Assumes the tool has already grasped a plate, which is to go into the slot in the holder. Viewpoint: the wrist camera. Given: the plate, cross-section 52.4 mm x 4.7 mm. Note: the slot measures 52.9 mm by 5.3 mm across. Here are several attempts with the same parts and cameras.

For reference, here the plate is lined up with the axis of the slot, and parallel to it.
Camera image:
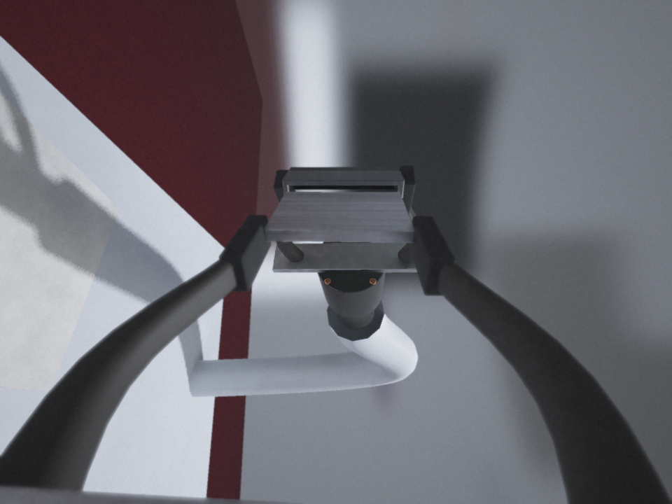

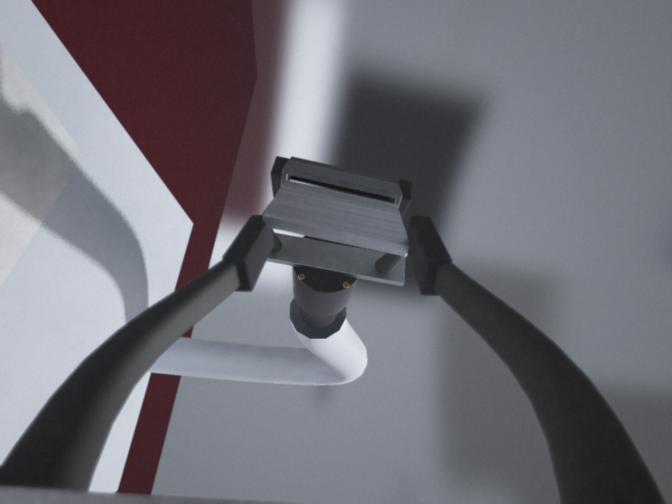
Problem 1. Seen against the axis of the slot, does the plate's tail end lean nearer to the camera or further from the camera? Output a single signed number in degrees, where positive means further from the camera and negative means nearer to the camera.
0

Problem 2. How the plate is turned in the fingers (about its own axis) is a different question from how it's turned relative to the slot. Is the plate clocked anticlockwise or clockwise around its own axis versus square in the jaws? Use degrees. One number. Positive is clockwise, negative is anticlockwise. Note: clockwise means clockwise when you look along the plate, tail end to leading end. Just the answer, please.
13

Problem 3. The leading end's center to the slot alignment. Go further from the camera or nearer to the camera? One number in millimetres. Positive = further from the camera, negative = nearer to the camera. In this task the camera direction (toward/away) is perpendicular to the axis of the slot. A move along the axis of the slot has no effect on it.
0.1

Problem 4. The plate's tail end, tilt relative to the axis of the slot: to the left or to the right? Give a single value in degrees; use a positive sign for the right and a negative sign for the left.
0

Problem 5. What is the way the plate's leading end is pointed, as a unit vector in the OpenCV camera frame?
[0.05, -0.51, 0.86]

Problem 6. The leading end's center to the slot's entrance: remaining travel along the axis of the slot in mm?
6.5 mm

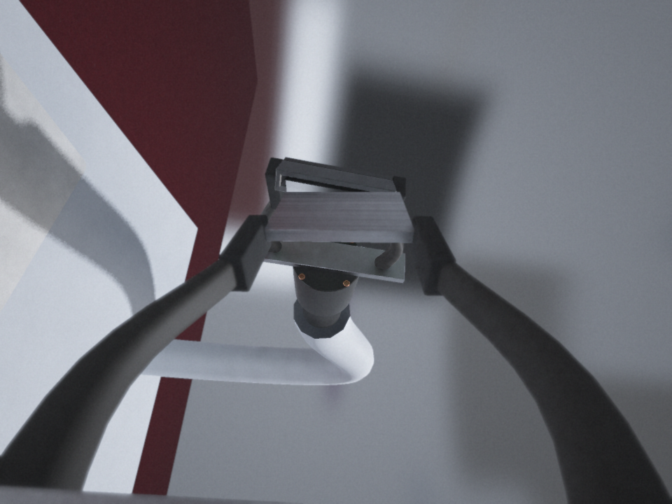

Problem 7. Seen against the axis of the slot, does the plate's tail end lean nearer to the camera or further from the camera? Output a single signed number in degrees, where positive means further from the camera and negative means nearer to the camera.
0

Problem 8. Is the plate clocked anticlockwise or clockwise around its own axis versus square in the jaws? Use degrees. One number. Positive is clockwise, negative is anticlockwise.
0

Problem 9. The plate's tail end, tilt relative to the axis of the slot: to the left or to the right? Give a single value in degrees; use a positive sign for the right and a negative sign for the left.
0

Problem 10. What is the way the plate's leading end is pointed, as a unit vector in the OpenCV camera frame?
[0.05, -0.51, 0.86]

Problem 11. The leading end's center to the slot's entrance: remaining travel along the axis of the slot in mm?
7.5 mm
